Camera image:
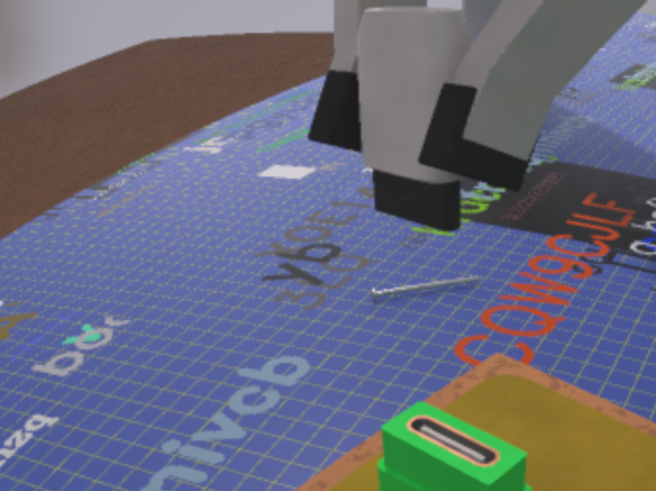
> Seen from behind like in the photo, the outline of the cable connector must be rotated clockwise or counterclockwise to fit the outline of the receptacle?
counterclockwise
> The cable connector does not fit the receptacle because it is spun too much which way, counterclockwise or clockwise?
clockwise
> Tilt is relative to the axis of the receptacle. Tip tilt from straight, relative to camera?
3° toward the camera.
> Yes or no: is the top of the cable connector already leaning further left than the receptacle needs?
yes
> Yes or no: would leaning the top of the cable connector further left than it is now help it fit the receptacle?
no
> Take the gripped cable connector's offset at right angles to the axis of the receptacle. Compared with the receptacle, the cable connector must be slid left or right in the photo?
Right
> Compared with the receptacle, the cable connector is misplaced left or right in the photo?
Left
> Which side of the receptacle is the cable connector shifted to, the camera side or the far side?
The far side, 8 mm.
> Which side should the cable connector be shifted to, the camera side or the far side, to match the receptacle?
The camera side, 8 mm.
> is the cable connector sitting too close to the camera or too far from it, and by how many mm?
too far from the camera, 8 mm
